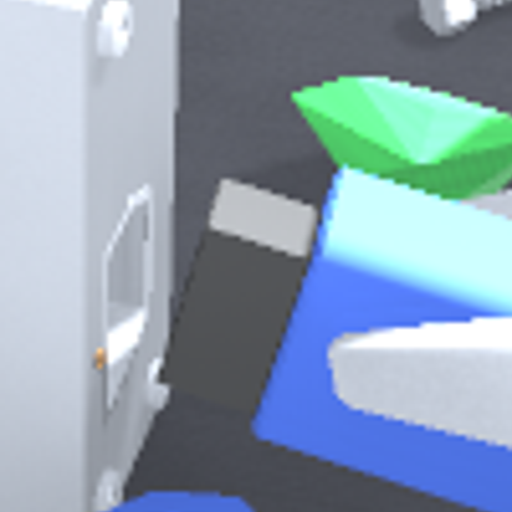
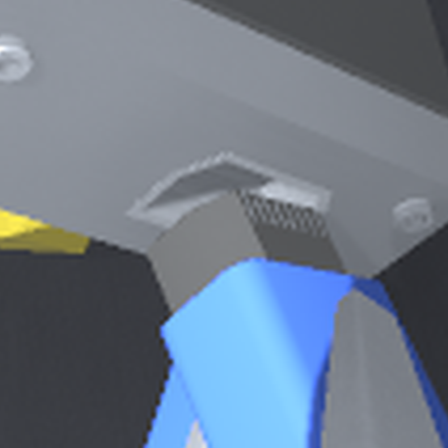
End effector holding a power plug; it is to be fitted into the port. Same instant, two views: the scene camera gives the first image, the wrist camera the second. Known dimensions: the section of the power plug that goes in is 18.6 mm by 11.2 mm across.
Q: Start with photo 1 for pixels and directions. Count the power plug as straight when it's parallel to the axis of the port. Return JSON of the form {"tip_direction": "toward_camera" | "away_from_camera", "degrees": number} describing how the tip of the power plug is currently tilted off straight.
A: {"tip_direction": "toward_camera", "degrees": 12}
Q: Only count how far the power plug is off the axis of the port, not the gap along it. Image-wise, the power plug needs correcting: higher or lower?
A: Lower
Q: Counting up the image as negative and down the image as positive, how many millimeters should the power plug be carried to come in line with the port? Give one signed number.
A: +4 mm
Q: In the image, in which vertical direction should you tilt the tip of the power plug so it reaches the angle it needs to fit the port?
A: Down
